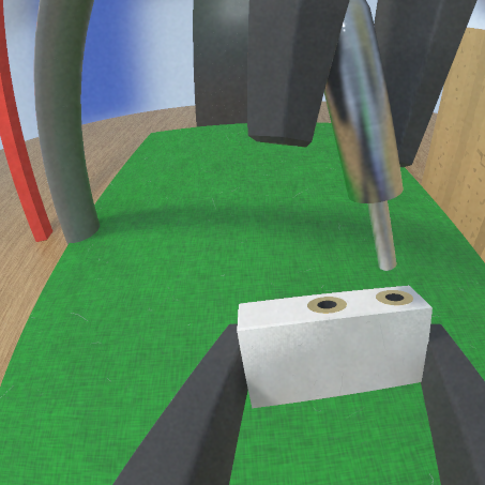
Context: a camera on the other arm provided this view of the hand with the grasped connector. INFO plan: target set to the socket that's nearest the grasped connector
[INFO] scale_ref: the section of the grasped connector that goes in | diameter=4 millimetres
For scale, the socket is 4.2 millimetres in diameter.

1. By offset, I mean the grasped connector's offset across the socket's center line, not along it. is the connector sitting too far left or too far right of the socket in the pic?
too far left
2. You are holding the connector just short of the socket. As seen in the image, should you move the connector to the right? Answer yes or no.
Yes
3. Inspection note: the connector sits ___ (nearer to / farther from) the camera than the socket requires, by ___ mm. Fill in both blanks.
Farther from, 2 mm
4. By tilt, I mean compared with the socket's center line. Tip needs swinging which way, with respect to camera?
Toward the camera.
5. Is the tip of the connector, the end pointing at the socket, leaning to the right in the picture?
Yes
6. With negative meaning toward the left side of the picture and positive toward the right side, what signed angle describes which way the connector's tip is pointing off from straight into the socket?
+9°
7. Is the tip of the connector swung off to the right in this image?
Yes.
